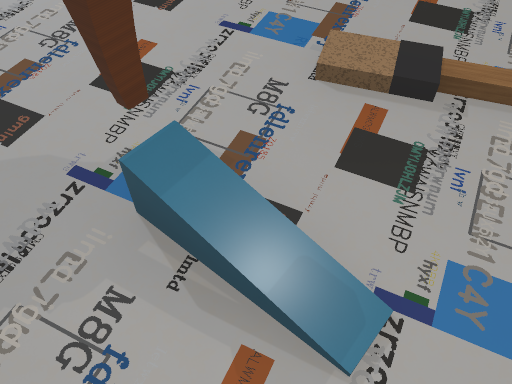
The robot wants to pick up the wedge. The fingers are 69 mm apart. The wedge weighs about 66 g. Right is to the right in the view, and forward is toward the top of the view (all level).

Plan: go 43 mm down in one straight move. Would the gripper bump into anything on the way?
No
